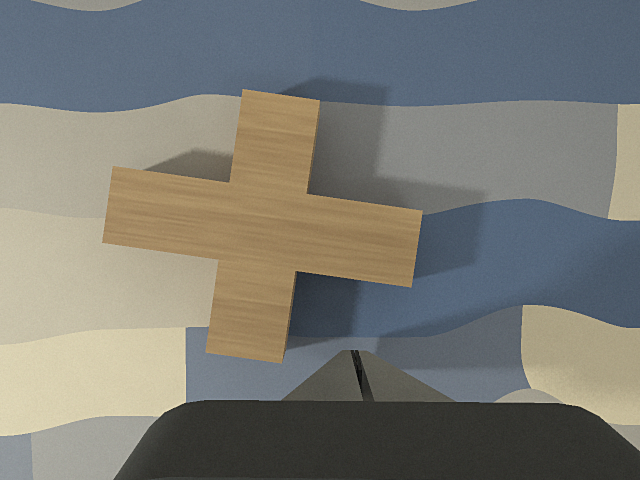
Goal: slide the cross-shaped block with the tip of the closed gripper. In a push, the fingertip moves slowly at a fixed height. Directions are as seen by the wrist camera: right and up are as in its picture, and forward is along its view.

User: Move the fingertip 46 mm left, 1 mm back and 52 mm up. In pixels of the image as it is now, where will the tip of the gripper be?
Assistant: (240, 237)

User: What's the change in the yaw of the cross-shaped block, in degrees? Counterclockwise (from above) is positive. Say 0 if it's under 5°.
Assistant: -22
